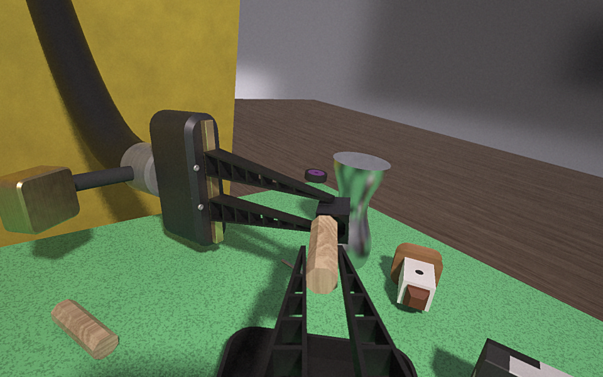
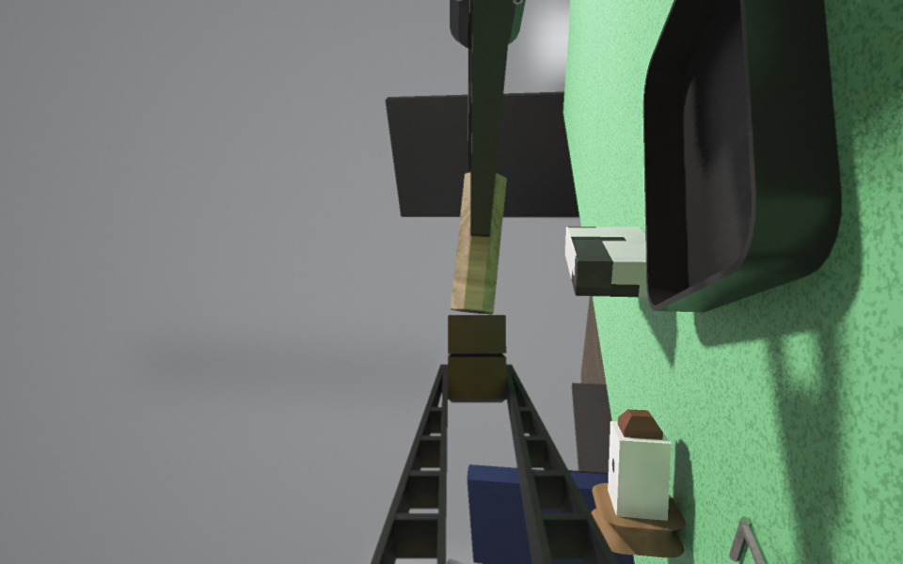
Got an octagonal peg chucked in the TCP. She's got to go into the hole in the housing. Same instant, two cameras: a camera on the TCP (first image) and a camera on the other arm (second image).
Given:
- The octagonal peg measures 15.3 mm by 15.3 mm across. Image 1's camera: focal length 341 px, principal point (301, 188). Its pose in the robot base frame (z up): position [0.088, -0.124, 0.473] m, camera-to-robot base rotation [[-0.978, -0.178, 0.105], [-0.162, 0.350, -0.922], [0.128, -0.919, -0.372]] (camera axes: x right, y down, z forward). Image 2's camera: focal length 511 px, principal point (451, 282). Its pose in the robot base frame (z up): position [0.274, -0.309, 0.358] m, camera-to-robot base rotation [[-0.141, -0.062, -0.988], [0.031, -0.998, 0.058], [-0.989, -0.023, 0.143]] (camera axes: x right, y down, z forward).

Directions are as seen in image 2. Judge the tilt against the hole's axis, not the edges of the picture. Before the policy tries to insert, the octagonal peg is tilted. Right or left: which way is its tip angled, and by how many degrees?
Left, 6 degrees

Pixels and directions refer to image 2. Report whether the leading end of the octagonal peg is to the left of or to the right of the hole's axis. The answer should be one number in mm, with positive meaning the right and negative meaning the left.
-1.4

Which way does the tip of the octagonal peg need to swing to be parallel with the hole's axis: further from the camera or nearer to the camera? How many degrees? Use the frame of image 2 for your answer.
4° further

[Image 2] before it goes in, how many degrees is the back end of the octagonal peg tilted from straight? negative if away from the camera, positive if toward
-4°

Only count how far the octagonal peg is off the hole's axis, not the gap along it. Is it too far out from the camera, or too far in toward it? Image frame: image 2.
Too far in toward the camera, 4.6 mm.
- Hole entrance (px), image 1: (332, 228)
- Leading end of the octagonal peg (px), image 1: (324, 226)
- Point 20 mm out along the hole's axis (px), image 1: (329, 244)
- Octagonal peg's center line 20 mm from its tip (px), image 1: (323, 245)
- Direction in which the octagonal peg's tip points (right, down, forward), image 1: [0.09, -0.42, 0.90]
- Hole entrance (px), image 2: (475, 314)
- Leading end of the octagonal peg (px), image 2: (471, 311)
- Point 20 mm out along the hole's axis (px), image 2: (475, 260)
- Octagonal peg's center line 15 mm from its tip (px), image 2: (475, 270)
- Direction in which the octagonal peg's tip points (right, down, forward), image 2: [-0.11, 0.99, -0.13]
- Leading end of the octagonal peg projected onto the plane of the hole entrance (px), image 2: (471, 314)
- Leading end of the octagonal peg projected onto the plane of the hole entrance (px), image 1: (324, 225)

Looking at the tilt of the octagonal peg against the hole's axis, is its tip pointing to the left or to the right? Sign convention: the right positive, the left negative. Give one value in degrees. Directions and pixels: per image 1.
-5
